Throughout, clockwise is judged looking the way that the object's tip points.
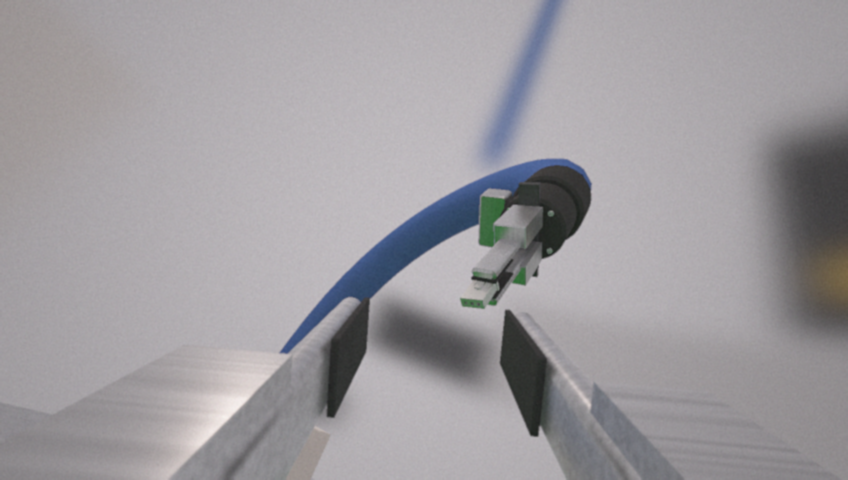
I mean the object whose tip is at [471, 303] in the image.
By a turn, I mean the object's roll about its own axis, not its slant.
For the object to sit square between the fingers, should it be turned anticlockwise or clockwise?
anticlockwise
